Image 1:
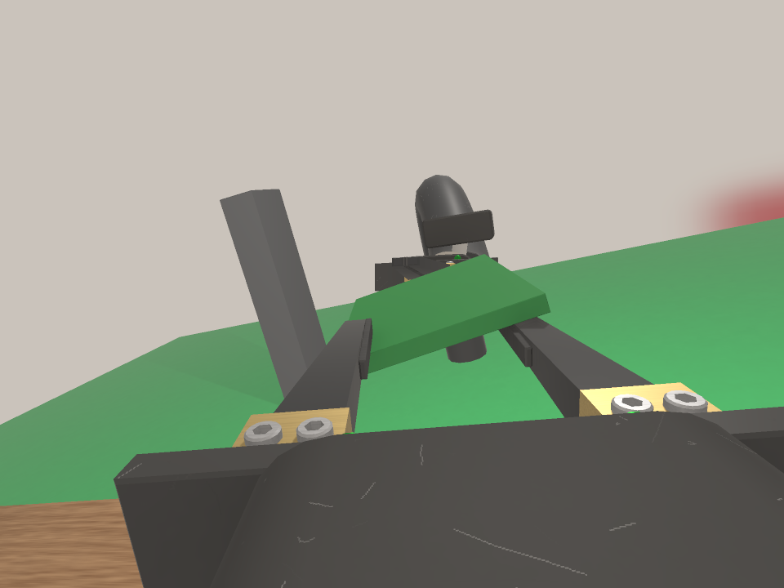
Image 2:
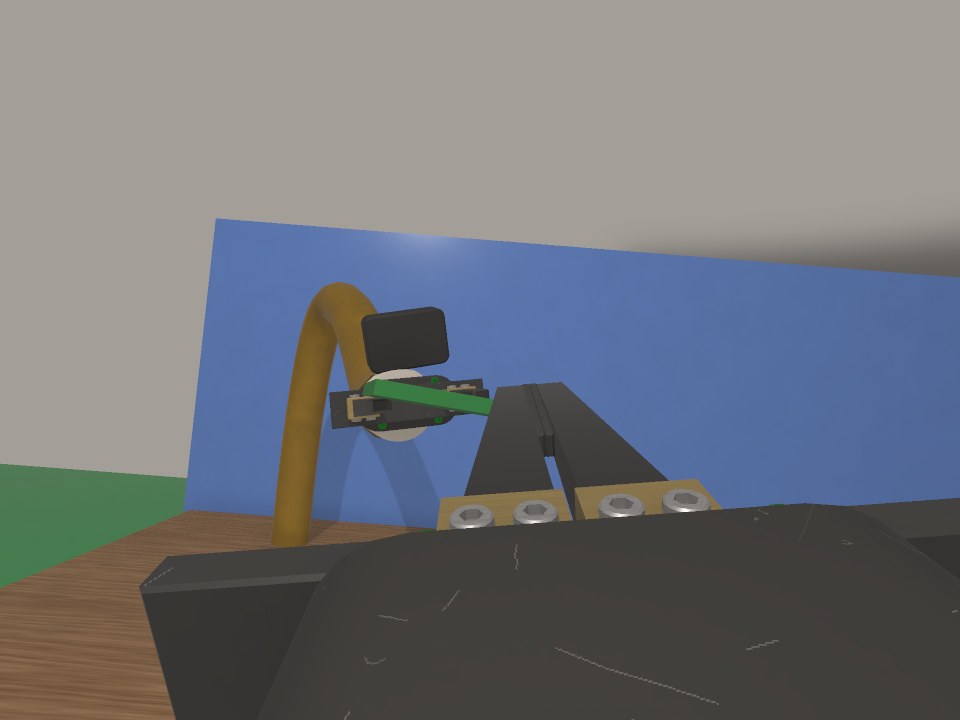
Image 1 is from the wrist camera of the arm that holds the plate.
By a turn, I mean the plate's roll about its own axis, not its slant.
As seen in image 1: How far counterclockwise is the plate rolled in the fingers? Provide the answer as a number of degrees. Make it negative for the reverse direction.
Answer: 15
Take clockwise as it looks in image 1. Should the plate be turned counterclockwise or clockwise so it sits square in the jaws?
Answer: clockwise
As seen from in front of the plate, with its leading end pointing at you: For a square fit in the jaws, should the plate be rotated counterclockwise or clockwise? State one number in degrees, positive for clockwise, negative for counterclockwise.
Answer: -15
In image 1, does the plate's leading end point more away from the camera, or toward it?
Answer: away
